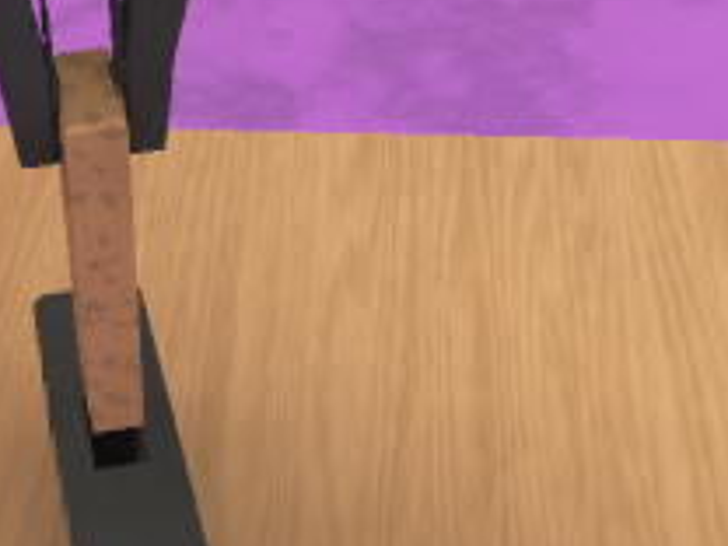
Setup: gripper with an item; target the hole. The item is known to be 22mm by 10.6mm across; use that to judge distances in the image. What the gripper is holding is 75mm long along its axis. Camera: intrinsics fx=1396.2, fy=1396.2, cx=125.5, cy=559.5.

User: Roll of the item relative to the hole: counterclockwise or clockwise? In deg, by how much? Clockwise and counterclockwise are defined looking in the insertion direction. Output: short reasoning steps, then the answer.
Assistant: Across its tip, its midline runs from x=90, y=396 to x=131, y=390
Matched to the hole, that would run from x=90, y=396 to x=131, y=390
So it's rolled about 0°
Answer: 0°
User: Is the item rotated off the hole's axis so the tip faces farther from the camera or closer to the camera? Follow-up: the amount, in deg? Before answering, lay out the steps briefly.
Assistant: Tip at x=111, y=393
50 mm back along its center line: x=96, y=205
If it were straight, that would be at x=93, y=190
The difference has a component of 13.7 px closer to the camera
At about 3.2 px/mm, that's 13.7 / 3.2 = 4.3 mm
Its top leans asin(4.3 / 50) = 5° that way, so its tip points farther from the camera
Answer: farther, 5°
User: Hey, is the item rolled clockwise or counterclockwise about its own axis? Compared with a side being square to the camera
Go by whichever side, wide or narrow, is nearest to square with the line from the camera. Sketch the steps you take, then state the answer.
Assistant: Across its tip, its midline runs from x=90, y=396 to x=131, y=390
Square to the camera, that would run from x=90, y=394 to x=131, y=391
So it's rolled about 5° counterclockwise
Answer: counterclockwise
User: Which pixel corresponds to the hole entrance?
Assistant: x=114, y=428
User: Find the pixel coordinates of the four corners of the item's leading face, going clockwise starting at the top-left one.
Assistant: x=84, y=362, x=124, y=356, x=139, y=425, x=97, y=431
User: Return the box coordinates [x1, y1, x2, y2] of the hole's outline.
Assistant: [81, 389, 148, 469]
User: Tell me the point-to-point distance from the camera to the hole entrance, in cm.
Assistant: 30.4 cm
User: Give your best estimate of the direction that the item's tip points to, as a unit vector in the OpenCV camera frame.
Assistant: [0.05, 0.59, 0.81]
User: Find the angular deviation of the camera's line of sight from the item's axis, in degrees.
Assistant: 43°
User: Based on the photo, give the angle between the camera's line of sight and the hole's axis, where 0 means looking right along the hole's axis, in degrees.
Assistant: 46°
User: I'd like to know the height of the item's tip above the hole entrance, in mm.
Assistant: 10.6 mm
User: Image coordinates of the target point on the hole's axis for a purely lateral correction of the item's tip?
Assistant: x=110, y=392
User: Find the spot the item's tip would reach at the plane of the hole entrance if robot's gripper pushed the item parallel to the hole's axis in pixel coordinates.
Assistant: x=114, y=429
